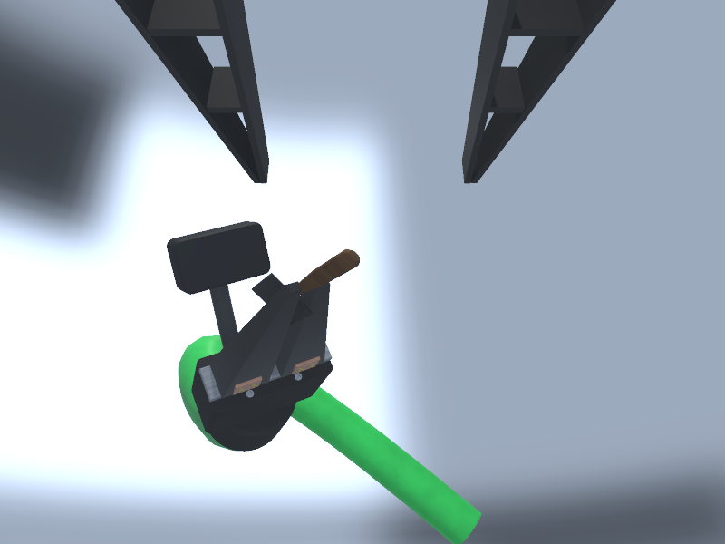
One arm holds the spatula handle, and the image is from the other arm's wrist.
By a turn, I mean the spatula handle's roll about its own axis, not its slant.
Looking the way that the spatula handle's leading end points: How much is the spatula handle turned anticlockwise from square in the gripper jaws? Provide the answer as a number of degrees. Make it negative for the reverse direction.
-30

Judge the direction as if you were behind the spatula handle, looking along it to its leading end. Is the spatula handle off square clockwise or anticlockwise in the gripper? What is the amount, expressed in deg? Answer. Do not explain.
30° clockwise
